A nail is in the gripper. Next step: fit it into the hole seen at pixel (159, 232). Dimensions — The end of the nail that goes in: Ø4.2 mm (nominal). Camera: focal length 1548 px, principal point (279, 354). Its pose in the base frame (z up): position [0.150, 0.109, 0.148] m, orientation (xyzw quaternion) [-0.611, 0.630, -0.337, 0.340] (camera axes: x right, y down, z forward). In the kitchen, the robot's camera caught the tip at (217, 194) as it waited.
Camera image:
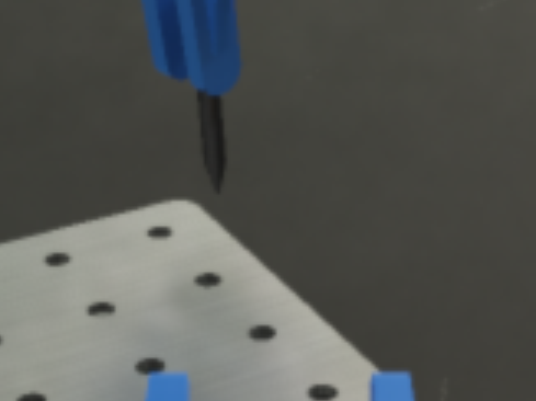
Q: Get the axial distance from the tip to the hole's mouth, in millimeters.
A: 5 mm
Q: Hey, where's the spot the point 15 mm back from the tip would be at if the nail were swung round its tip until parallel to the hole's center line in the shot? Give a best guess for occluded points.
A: (214, 118)
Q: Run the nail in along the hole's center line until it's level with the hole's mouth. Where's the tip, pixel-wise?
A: (218, 218)
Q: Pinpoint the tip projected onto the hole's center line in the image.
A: (158, 208)
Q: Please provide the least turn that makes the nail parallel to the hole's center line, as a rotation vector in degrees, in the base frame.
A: [3, -9, 0]
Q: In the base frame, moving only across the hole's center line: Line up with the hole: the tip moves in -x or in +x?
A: -x
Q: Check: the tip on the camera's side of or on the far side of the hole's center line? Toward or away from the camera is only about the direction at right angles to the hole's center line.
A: Far side
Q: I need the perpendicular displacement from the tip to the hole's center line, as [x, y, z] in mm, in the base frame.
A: [-5.1, 10.7, 0.0]
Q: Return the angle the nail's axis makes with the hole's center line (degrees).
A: 9.1°
